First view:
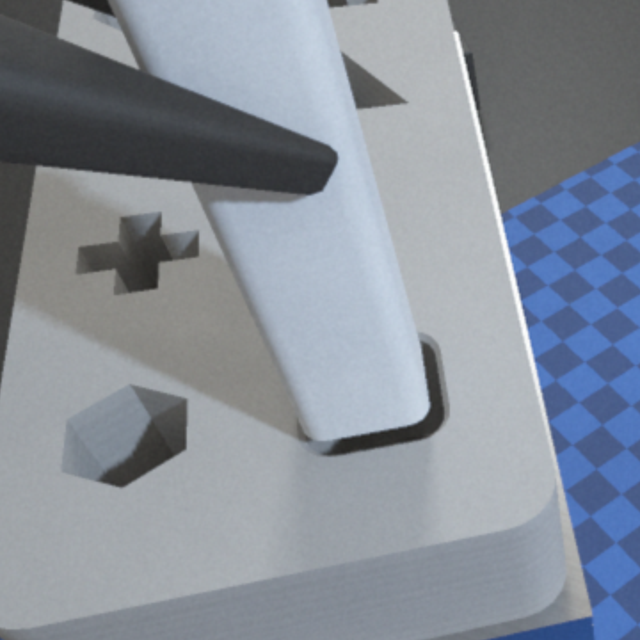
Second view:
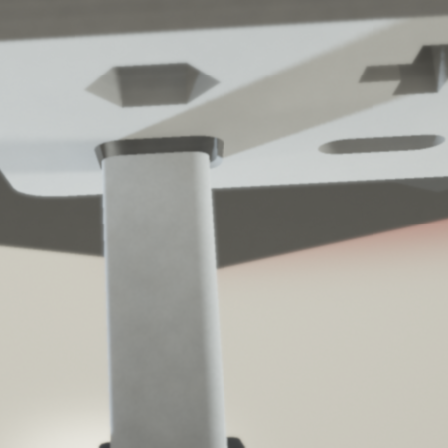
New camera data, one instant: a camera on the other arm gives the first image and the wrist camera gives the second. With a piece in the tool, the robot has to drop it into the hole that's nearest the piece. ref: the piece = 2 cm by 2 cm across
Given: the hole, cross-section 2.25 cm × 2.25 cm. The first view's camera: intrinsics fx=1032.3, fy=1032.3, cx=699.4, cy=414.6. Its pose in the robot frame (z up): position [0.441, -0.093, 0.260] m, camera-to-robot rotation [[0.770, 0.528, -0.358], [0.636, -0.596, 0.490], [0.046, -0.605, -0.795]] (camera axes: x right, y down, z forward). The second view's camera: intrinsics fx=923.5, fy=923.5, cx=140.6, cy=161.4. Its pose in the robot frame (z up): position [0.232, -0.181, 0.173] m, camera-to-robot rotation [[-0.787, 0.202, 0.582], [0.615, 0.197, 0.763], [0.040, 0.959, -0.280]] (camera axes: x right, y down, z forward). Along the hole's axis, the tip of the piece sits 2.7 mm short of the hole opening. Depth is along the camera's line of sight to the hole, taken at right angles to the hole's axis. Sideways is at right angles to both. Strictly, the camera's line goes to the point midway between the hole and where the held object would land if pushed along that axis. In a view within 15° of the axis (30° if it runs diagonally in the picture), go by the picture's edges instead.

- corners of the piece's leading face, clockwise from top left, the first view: (298, 351), (418, 331), (431, 420), (303, 444)
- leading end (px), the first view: (363, 385)
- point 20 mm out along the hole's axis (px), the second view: (164, 257)
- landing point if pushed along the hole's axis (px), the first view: (367, 395)
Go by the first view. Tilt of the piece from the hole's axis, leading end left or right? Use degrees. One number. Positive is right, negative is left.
+1
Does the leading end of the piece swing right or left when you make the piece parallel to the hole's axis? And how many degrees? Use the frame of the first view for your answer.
left, 1°
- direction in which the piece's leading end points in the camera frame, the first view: [-0.04, 0.60, 0.80]
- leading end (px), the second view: (156, 168)
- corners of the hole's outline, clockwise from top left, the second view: (97, 142), (219, 135), (216, 169), (107, 174)
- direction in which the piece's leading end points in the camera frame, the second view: [-0.04, -0.96, 0.29]
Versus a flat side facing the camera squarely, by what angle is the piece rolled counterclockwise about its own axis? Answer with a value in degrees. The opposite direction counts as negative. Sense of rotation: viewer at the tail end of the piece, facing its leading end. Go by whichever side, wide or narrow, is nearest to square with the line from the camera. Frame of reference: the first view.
-10
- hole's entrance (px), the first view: (371, 391)
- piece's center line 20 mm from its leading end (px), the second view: (161, 270)
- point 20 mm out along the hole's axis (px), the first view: (344, 309)
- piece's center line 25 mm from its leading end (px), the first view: (325, 278)
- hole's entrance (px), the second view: (160, 156)
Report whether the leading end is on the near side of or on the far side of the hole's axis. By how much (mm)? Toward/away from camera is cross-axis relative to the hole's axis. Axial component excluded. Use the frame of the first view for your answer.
near side, 0.7 mm
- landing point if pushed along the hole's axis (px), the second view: (155, 155)
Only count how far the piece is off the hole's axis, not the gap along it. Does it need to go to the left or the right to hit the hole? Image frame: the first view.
right
